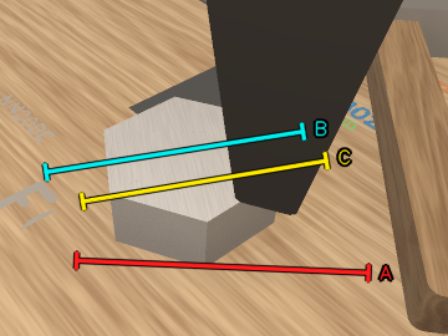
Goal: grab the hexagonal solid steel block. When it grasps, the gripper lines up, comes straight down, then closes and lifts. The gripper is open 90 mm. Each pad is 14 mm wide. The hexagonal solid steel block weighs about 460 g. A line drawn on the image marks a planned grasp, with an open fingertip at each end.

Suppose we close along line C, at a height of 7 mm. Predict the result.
It's held firmly, and lifts cleanly.
